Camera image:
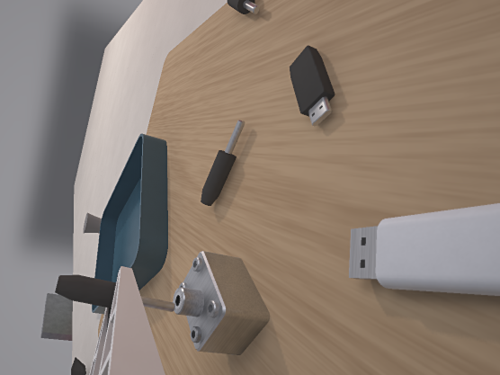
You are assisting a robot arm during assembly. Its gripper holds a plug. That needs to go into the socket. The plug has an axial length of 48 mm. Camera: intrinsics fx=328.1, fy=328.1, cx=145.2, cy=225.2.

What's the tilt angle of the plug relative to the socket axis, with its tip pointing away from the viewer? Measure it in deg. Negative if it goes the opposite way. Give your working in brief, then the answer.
If it were straight, the plug would be seen about 66° from end-on
It's seen about 70° from end-on
Its rear end leans 70 - 66 = 4° away from the viewer, so its tip points toward the viewer
Answer: -4
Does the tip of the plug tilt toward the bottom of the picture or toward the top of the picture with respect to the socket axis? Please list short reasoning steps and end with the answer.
Tip at [173, 307]
30 mm back along its center line: [103, 293]
If it were straight, that would be at [103, 298]
The difference has a component of 4.9 px toward the top of the picture
At about 2.62 px/mm, that's 4.9 / 2.62 = 1.9 mm
Its rear end leans asin(1.9 / 30) = 4° that way, so its tip points toward the bottom of the picture
Answer: Down
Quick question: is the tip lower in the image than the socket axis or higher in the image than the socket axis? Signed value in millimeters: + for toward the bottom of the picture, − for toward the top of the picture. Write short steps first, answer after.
Tip at [173, 307], socket at [177, 300]
Gap along the axis ≈ 2.7 mm
Pushed straight in, it lands at [179, 308]
Its miss has a component of 7.5 px toward the bottom of the picture
Scale that way ≈ 2.44 px/mm
Offset = 7.5 / 2.44 = 3.1 mm
Answer: +3.1
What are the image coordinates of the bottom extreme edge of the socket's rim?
[177, 306]
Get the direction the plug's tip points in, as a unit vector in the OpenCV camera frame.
[0.95, 0.24, 0.20]
